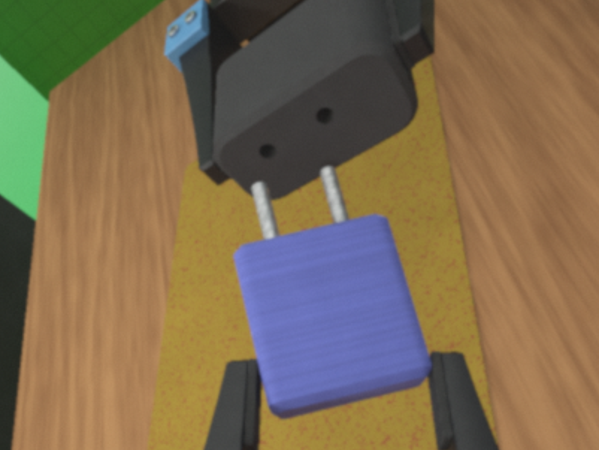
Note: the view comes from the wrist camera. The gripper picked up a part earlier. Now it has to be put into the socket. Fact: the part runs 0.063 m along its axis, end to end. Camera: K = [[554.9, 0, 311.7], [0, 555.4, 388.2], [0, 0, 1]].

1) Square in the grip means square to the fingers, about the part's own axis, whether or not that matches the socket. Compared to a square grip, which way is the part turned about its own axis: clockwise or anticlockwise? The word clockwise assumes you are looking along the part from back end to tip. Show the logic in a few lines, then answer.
Across its tip, its midline runs from [251, 187] to [334, 168]
Square in the fingers, that would run from [251, 188] to [334, 167]
So it's rolled about 2° clockwise
Answer: Clockwise
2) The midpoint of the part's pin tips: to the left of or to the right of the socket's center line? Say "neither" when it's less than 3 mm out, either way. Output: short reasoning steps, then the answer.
Tip at [293, 177], socket at [295, 134]
Gap along the axis ≈ 10.6 mm
Pushed straight in, it lands at [292, 150]
Its miss has a component of 4.3 px to the left
Scale that way ≈ 3.63 px/mm
Offset = 4.3 / 3.63 = 1.2 mm
Answer: neither
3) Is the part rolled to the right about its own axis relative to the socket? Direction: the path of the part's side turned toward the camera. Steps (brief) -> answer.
Across its tip, its midline runs from [251, 187] to [334, 168]
Matched to the socket, that would run from [259, 198] to [329, 156]
So it's rolled about 30° to the right
Answer: Yes
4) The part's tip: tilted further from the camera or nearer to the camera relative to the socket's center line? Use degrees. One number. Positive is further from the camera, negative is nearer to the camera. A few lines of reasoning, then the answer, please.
If it were straight, the part would be seen about 42° from end-on
It's seen about 57° from end-on
Its back end leans 57 - 42 = 15° further from the camera, so its tip points nearer to the camera
Answer: -15
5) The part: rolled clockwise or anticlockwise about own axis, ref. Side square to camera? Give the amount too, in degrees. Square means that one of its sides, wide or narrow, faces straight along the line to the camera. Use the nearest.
6° clockwise
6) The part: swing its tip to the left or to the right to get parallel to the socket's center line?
Right
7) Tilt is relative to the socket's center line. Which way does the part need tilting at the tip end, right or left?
Right
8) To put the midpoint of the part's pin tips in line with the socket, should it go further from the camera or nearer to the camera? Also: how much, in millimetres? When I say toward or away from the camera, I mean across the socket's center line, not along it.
5.3 mm nearer
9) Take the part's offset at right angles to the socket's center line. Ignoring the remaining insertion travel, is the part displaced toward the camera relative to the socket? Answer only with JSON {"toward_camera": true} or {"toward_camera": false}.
{"toward_camera": false}
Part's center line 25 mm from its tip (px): [315, 260]
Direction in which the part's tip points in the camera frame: [-0.24, -0.95, 0.22]
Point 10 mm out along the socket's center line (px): [296, 159]
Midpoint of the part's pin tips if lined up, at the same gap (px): [296, 161]
